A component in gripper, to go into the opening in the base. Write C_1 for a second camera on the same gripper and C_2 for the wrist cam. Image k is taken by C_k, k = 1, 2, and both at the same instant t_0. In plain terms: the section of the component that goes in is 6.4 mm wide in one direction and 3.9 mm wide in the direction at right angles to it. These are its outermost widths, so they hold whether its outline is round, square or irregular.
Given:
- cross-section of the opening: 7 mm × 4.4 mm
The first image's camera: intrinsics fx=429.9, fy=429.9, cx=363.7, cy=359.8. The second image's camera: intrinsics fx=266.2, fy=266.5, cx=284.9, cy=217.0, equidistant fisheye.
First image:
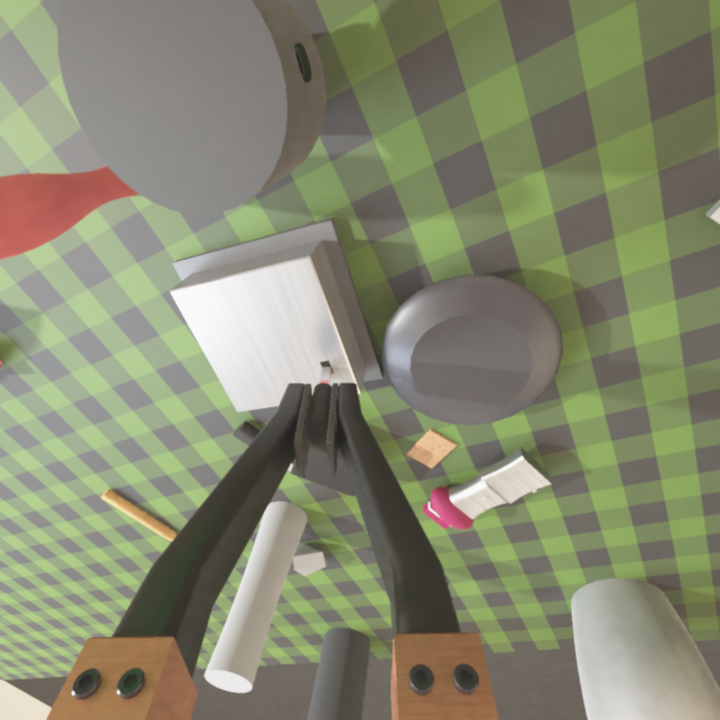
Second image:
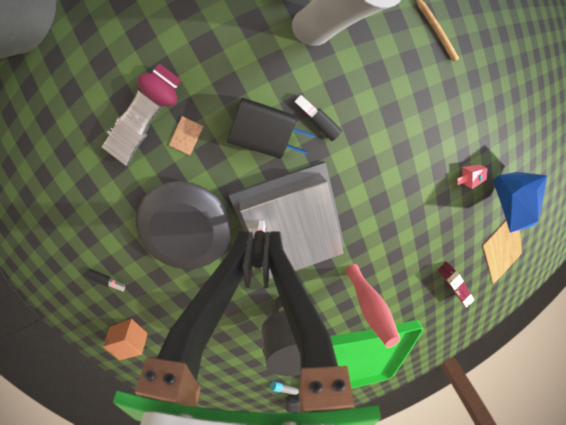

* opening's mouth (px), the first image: (326, 367)
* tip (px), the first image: (326, 372)
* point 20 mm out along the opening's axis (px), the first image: (316, 395)
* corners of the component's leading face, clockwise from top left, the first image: (321, 366), (330, 366), (331, 378), (322, 378)
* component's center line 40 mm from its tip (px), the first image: (319, 430)
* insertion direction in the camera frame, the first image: [0.14, -0.54, 0.83]
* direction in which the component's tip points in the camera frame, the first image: [-0.01, -0.51, 0.86]
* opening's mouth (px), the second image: (262, 226)
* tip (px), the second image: (262, 224)
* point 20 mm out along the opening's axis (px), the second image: (264, 241)
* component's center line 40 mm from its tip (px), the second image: (257, 259)
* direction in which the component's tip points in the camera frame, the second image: [-0.01, -0.51, 0.86]
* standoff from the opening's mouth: 0.6 mm
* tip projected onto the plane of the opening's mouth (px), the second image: (262, 223)
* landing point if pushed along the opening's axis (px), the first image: (326, 372)

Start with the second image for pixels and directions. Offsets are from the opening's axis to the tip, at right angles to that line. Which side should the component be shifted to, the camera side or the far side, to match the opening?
The far side, 2.4 mm.

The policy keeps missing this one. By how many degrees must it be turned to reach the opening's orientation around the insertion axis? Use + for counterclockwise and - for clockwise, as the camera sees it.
16°

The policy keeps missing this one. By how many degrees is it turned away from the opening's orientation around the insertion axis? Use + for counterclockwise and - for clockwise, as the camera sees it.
-16°

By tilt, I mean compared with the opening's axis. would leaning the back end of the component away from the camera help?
no

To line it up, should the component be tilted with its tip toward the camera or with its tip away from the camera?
Tilt it 2° with its tip away from the camera.

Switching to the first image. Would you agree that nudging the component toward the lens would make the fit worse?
No

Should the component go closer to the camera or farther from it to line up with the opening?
Closer
